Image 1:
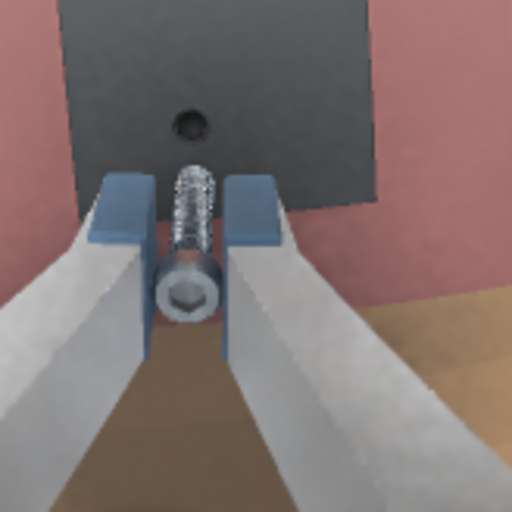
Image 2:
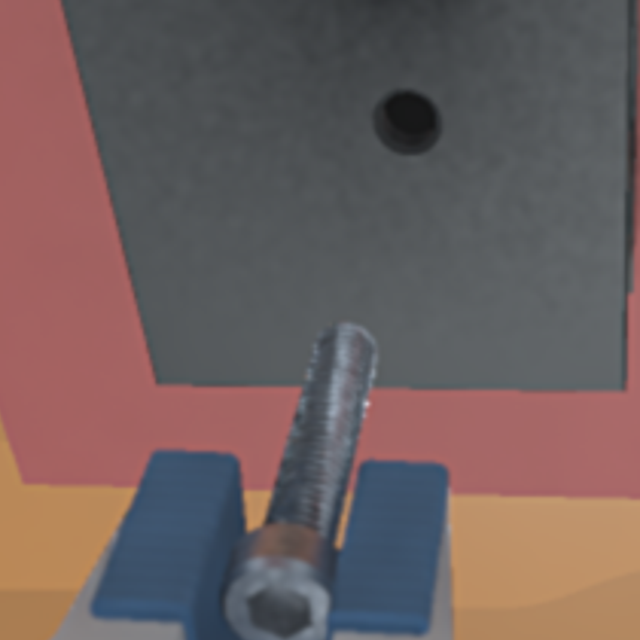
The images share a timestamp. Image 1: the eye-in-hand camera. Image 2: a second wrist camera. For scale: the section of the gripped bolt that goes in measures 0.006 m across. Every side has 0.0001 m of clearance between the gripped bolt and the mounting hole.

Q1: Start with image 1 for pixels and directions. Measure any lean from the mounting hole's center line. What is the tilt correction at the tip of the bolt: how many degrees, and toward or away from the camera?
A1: 4° away from the camera
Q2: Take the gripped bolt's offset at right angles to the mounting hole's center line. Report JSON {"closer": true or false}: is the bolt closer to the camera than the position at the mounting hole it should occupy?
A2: {"closer": true}
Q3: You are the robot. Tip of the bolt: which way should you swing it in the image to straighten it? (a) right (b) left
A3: b
